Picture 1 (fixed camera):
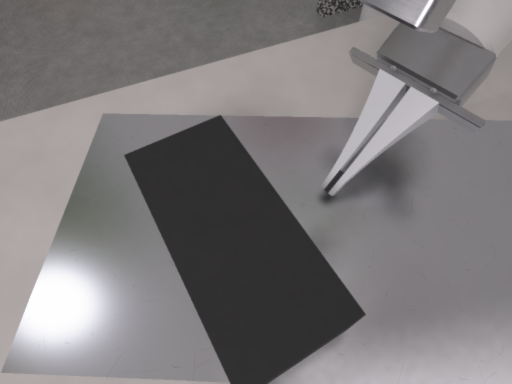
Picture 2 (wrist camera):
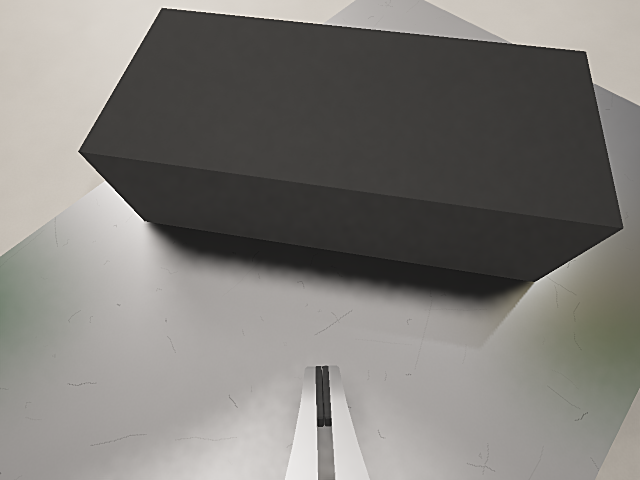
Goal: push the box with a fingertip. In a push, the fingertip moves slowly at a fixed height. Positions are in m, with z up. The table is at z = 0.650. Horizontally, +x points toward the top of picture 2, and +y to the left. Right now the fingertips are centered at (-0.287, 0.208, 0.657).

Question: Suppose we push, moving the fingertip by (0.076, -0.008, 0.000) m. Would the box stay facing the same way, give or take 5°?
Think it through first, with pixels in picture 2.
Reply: The push goes from (322, 369) to (339, 196).
In picture 2, it goes mostly up.
The center of mass is at (346, 143). Projected to the push's height, it's at (344, 168).
The push's line passes through the center of mass.
Pushing up, through the center of mass, slides it with almost no turn.
Answer: Yes.
